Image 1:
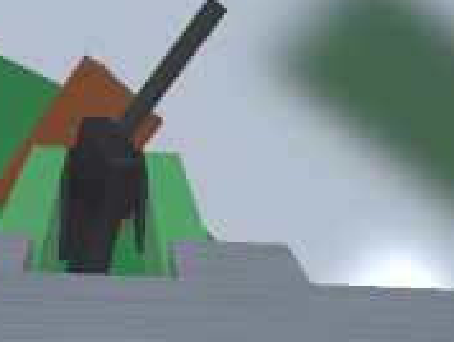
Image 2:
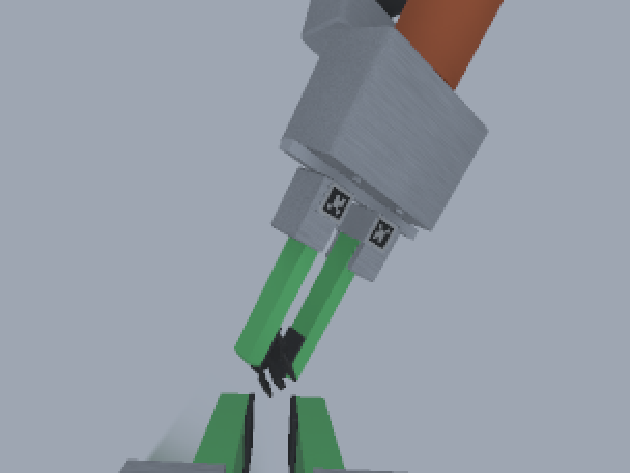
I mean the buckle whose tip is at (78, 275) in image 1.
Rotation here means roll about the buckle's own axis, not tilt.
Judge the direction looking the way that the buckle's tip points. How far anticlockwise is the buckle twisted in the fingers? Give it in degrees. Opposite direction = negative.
23
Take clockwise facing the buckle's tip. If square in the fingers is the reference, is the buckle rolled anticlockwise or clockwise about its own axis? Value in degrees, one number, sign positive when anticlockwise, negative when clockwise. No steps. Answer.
-23
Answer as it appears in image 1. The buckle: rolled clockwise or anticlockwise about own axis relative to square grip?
anticlockwise
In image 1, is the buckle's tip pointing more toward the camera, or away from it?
away
